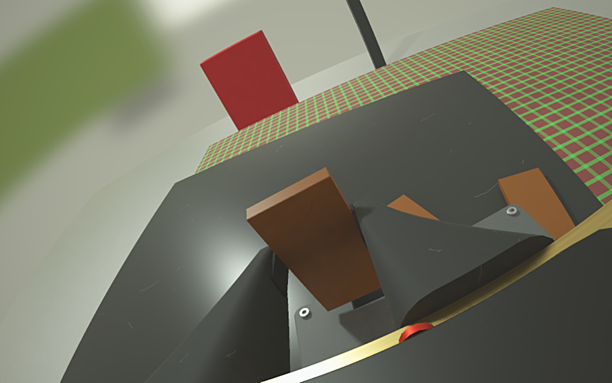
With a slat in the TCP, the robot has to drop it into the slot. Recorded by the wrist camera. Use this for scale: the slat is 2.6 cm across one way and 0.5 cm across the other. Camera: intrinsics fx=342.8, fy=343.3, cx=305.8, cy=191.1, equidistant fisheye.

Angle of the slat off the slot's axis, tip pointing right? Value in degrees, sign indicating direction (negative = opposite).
3
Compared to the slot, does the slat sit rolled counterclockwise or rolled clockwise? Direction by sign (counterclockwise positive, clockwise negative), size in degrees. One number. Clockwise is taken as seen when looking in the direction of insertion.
-1
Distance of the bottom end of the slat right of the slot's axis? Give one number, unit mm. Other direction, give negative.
-9.6
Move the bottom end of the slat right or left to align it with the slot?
Right
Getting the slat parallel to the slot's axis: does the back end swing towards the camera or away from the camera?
Away
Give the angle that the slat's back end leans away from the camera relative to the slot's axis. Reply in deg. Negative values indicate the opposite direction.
-6
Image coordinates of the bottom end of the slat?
x=357, y=293
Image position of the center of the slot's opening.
x=383, y=289
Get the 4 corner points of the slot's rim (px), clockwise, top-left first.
x=349, y=298, x=412, y=268, x=418, y=279, x=353, y=309
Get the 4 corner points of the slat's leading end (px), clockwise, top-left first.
x=325, y=301, x=386, y=273, x=390, y=283, x=328, y=311
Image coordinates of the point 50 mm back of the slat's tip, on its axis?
x=294, y=205
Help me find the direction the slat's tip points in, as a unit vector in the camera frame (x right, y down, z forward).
[0.45, 0.69, 0.57]
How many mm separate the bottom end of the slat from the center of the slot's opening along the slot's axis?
4.6 mm
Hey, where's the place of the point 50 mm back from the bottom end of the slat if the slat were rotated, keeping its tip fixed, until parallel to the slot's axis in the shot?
x=299, y=191
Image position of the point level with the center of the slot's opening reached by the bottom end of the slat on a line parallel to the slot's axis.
x=361, y=299
